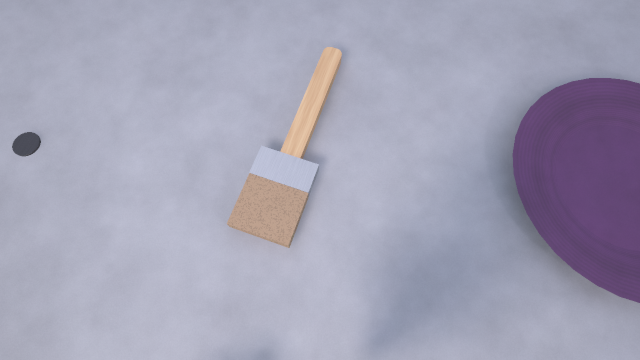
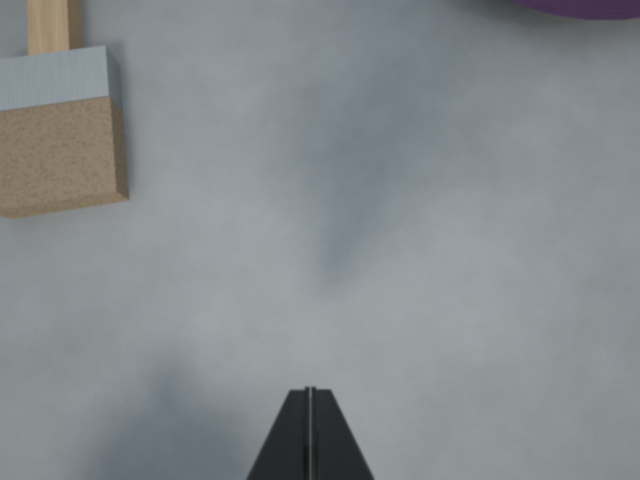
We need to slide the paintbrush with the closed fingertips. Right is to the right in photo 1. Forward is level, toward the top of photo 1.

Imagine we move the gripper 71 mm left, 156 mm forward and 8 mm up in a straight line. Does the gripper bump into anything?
No.
